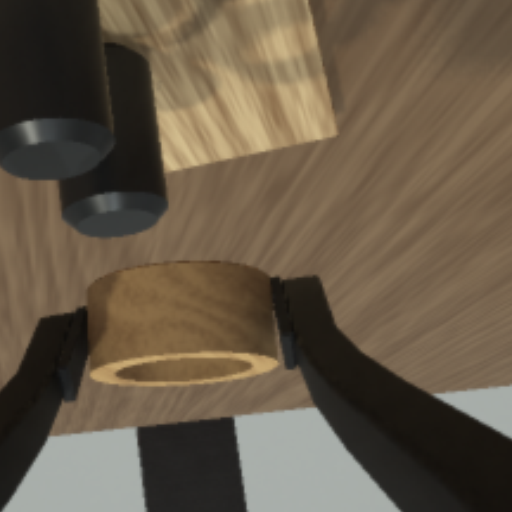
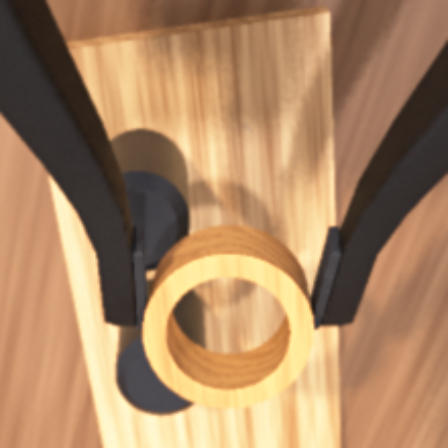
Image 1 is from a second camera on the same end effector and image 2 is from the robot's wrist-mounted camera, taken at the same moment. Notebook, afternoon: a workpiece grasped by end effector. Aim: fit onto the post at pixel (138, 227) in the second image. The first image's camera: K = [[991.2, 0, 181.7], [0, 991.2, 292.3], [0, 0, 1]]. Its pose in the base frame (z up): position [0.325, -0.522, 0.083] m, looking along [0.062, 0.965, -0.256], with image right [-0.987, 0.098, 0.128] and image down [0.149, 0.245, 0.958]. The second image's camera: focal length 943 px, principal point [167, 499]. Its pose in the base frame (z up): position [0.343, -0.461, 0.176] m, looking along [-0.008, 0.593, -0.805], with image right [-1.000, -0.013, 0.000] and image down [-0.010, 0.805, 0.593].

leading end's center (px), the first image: [178, 285]
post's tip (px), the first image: [51, 161]
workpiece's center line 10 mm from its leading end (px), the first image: [183, 365]
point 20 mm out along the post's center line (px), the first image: [67, 315]
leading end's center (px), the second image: [229, 301]
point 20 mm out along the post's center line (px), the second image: [134, 280]
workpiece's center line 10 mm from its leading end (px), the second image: [227, 333]
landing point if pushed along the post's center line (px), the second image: [223, 255]
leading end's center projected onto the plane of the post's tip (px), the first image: [161, 157]
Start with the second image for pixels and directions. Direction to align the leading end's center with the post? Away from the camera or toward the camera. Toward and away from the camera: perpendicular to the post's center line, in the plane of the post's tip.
toward
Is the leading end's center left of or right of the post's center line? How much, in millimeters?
right, 13.2 mm
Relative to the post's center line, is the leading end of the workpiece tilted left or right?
right
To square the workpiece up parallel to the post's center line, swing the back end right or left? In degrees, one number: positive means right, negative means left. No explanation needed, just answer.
4
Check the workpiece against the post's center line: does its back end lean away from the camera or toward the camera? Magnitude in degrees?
0°
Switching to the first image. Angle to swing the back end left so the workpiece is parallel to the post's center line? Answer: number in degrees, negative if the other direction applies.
-4
